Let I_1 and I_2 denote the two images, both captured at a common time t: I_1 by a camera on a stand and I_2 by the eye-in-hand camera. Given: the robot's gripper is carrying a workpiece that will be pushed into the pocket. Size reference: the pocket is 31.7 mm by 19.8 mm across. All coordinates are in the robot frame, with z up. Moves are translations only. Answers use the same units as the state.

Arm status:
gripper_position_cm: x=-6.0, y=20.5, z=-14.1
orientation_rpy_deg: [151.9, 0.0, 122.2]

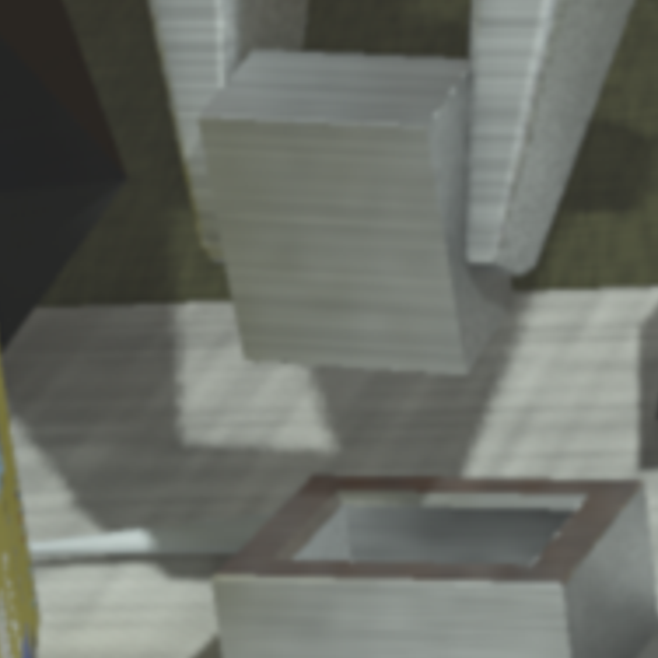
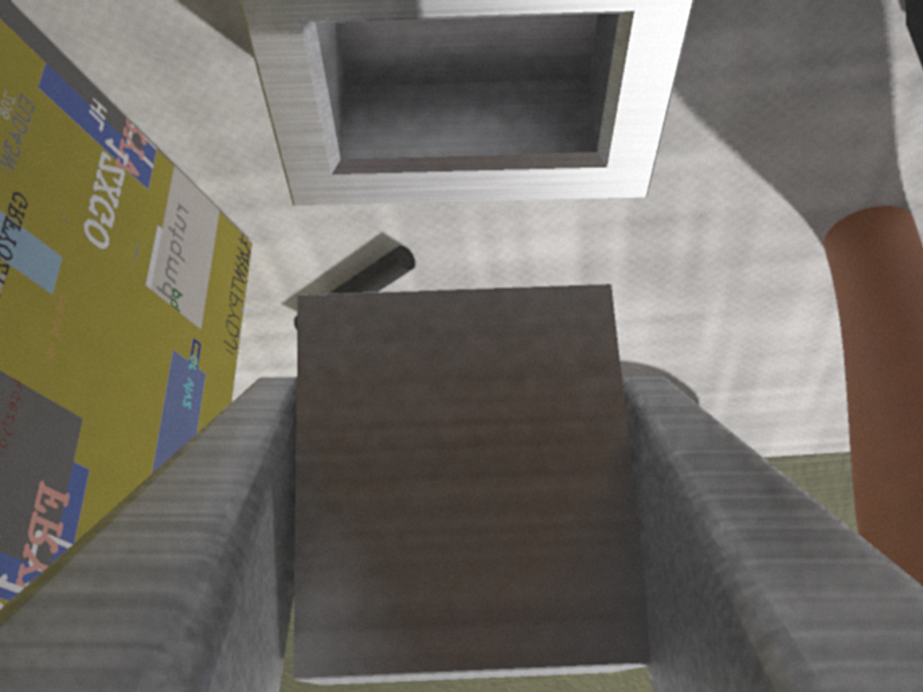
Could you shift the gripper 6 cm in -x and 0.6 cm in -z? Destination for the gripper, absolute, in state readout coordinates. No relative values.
x=-12.0, y=20.5, z=-14.7
